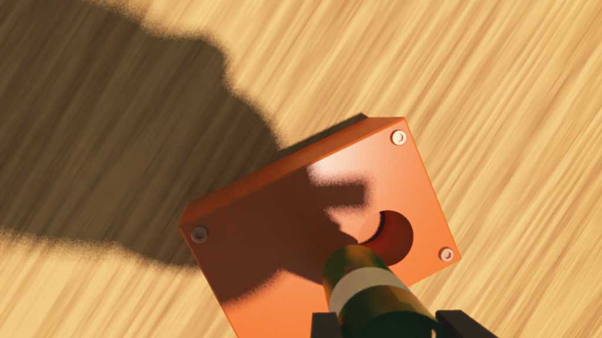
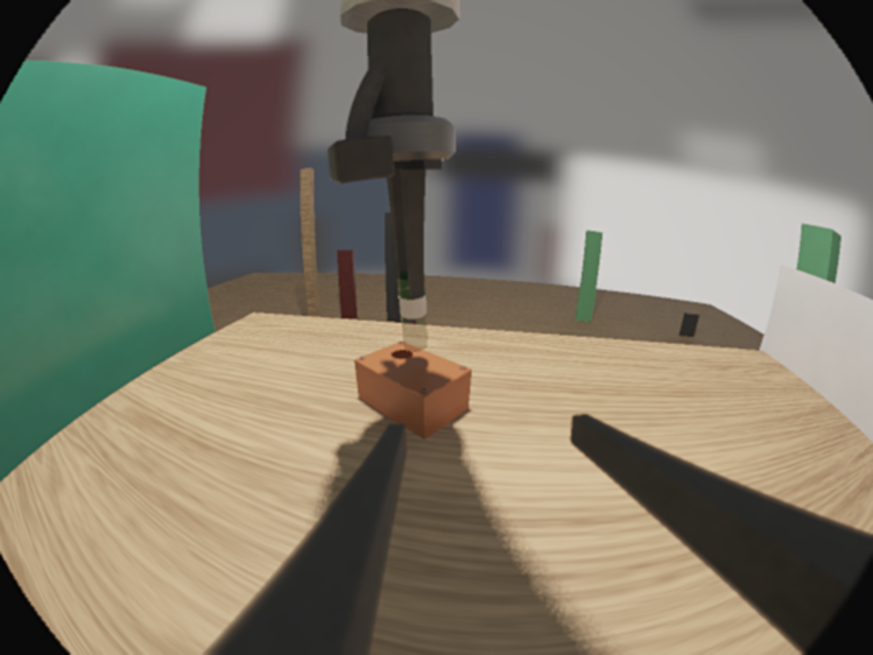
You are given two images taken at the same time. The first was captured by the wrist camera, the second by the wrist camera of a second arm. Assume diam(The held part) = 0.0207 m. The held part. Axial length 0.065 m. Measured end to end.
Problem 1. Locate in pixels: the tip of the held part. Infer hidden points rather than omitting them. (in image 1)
[353, 275]
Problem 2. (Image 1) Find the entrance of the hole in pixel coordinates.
[386, 238]
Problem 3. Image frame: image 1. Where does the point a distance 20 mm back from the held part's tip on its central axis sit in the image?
[362, 293]
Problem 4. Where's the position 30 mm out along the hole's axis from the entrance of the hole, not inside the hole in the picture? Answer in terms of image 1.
[422, 266]
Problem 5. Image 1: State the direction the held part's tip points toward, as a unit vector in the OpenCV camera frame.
[-0.01, -0.01, 1.00]
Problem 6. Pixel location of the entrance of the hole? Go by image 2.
[402, 354]
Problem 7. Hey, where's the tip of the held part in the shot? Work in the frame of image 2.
[415, 345]
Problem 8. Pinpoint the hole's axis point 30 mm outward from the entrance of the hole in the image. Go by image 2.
[401, 323]
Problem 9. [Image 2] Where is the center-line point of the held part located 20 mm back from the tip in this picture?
[414, 325]
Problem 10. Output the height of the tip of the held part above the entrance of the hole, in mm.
14.3
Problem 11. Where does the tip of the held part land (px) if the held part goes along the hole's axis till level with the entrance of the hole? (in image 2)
[416, 360]
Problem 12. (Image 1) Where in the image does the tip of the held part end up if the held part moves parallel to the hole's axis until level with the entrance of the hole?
[342, 261]
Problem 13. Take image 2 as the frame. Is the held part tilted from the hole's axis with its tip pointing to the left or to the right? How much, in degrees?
3° right
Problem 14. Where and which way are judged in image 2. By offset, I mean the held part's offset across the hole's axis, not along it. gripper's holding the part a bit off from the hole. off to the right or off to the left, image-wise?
to the right
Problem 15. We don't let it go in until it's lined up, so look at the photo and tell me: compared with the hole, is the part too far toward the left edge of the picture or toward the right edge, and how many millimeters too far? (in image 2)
Toward the right edge, 12.5 mm
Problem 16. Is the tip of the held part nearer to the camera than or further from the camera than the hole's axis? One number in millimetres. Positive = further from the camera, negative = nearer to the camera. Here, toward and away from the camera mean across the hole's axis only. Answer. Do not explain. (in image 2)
-12.9
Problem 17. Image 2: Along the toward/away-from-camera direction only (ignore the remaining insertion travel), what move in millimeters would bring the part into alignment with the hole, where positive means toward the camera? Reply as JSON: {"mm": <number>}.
{"mm": -12.9}
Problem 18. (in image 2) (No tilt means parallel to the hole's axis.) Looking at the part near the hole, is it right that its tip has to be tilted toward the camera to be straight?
Yes
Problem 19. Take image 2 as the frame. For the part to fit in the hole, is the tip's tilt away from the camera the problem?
Yes
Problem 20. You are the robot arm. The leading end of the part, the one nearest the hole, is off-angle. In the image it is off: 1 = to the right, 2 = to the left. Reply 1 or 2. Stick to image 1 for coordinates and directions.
1
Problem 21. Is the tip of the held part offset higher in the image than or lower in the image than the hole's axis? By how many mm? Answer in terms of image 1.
7.6 mm lower
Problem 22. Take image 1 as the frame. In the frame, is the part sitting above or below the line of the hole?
Below
